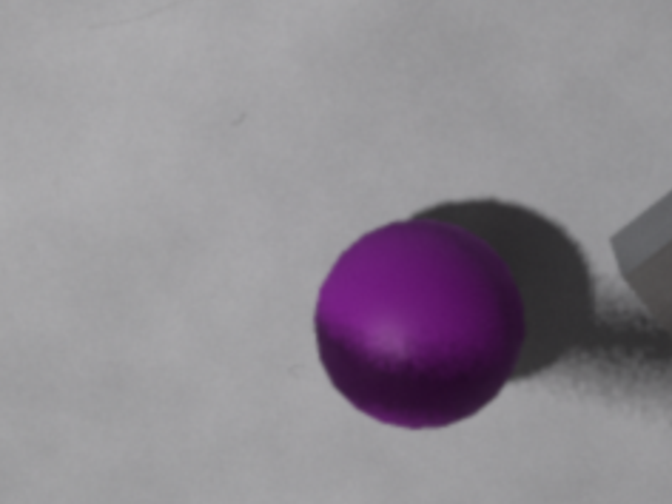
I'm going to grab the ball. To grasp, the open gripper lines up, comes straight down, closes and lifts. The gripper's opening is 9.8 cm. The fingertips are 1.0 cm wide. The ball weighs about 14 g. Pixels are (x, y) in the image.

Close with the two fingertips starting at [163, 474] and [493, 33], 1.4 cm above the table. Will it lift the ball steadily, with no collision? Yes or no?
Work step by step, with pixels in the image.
Way in: clear.
The fingers overlap it by 1.5 cm from their tips.
They only catch its edge, so the first finger pushes it aside.
Answer: No
